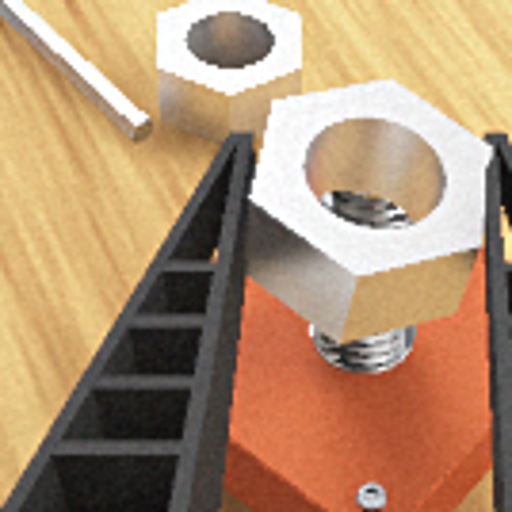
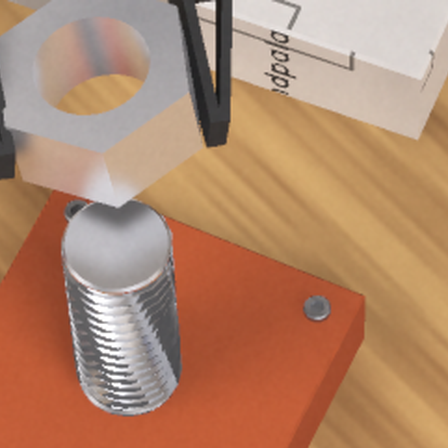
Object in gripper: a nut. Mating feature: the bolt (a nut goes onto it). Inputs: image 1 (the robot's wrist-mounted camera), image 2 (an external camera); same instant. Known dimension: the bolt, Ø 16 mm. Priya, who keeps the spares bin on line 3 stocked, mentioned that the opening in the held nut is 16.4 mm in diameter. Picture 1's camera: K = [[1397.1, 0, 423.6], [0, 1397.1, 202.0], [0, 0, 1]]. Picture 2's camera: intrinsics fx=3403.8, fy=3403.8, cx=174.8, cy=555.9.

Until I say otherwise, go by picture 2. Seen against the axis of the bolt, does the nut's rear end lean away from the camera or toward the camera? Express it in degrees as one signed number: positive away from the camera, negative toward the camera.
+4

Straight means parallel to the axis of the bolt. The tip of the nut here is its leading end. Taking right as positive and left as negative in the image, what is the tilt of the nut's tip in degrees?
6°

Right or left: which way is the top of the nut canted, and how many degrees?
Left, 6 degrees

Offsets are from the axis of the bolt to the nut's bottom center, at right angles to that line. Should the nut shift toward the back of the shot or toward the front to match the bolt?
Toward the front

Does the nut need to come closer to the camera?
Yes.
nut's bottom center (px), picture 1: (356, 243)
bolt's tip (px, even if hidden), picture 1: (381, 151)
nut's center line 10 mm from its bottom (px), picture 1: (370, 191)
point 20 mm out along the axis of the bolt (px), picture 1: (393, 31)
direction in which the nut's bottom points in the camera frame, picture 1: [-0.19, 0.62, 0.76]
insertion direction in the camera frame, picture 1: [-0.09, 0.69, 0.72]
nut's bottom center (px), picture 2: (107, 122)
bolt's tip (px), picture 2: (116, 243)
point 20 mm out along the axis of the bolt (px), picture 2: (108, 168)
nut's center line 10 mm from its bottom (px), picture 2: (95, 81)
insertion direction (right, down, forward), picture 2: [0.03, 0.41, 0.91]
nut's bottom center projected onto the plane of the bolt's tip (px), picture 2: (108, 130)
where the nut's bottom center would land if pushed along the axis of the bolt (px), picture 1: (355, 255)

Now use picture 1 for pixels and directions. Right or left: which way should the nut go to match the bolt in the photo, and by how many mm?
Right, 2.0 mm

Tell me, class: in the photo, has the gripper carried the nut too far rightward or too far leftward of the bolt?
It has carried it too far leftward.
